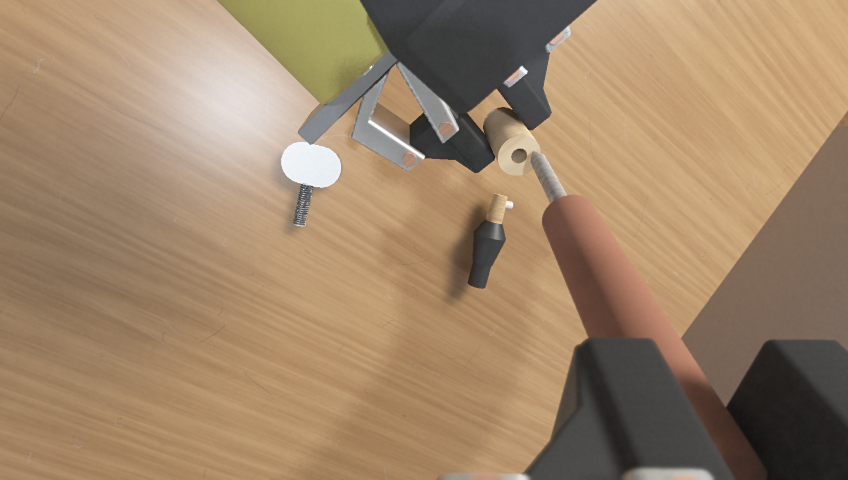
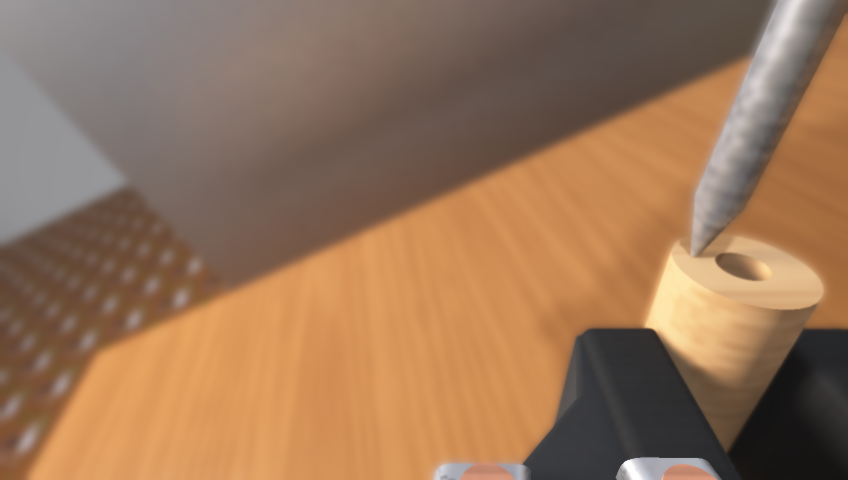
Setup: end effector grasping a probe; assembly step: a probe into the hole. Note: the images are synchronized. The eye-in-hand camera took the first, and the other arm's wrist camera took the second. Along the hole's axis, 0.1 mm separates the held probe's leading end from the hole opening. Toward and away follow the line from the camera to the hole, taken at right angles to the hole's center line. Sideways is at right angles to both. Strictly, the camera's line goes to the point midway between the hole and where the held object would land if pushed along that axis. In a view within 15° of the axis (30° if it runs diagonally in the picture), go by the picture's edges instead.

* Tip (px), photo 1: (533, 151)
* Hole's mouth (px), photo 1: (519, 155)
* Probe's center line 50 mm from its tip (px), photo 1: (581, 243)
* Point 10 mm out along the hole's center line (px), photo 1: (527, 169)
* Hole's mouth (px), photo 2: (742, 266)
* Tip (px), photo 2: (693, 255)
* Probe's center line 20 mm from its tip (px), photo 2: (790, 51)
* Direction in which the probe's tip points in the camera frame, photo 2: [-0.02, 0.82, 0.57]
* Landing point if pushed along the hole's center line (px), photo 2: (693, 256)
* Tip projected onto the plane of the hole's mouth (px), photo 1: (533, 151)
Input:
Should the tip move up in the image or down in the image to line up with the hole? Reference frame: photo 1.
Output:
Down
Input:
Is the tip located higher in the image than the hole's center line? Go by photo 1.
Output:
Yes
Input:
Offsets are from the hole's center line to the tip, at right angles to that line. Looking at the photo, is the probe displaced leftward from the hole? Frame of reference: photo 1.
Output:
No
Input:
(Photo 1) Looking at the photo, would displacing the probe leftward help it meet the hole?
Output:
Yes
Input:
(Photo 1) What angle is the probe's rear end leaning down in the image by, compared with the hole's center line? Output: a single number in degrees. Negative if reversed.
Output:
0
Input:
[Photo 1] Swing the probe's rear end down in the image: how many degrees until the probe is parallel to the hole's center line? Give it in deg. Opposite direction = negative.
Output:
0
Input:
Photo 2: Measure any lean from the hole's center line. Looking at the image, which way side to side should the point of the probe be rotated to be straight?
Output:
Right
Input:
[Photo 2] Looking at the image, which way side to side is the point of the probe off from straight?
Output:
Left
